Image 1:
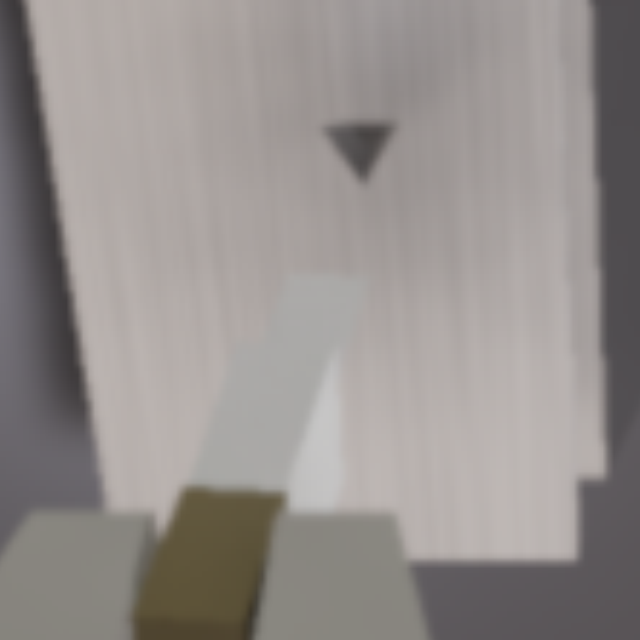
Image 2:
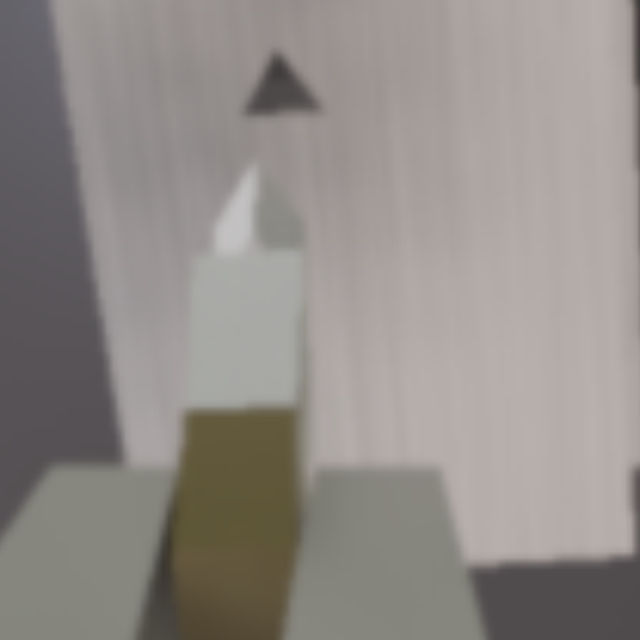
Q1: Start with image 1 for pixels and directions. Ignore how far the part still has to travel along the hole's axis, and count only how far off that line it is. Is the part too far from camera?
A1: Yes

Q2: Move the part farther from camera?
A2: No

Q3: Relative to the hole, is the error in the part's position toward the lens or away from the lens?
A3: Away from the lens

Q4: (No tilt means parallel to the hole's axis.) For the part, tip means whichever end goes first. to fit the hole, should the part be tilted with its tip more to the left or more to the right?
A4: left

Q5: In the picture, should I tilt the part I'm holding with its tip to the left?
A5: Yes

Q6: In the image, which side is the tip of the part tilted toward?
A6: Right
